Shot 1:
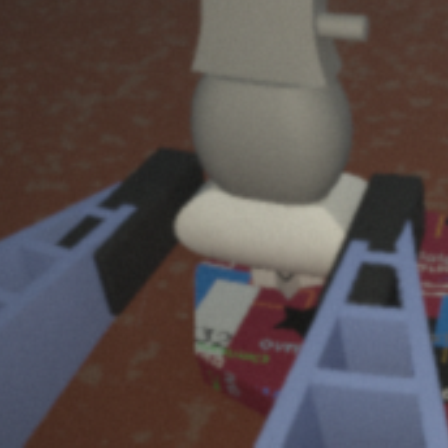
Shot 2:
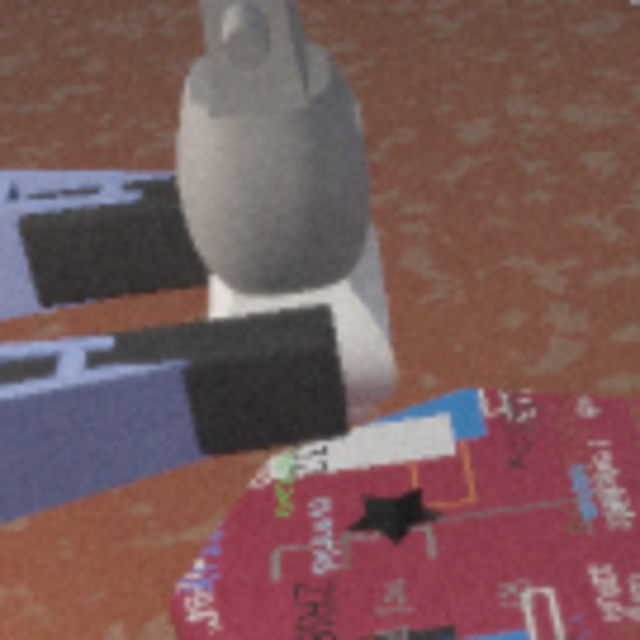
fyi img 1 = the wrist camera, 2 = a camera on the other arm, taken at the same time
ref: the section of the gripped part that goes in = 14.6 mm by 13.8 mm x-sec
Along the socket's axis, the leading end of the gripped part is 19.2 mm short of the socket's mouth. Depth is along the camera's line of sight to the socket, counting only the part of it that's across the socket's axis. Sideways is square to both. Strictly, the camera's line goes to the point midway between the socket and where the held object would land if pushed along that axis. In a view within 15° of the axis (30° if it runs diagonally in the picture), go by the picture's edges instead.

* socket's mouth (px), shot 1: (303,320)
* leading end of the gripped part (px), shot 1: (288,279)
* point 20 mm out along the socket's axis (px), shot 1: (292,254)
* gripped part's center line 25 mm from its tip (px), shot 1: (276,180)
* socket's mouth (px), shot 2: (394,514)
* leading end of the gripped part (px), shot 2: (316,415)
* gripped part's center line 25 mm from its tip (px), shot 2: (289,251)
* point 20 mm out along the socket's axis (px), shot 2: (376,396)
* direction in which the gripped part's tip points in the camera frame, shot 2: [0.06, 0.84, 0.53]
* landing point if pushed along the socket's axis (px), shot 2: (336,529)
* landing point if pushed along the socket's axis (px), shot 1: (300,343)
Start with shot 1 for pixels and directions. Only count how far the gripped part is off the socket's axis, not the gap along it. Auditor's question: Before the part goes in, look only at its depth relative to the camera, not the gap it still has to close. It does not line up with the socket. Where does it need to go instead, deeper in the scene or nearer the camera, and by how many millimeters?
Deeper in the scene, 8.4 mm
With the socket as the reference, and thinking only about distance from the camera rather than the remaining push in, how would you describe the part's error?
Closer to the camera than the target
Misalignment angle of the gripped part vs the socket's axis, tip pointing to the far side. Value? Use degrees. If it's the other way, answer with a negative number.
0
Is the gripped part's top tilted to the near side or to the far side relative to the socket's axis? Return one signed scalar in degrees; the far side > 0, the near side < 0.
0
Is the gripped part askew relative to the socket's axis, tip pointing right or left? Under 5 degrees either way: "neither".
neither
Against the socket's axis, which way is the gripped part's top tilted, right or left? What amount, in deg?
1 degree right
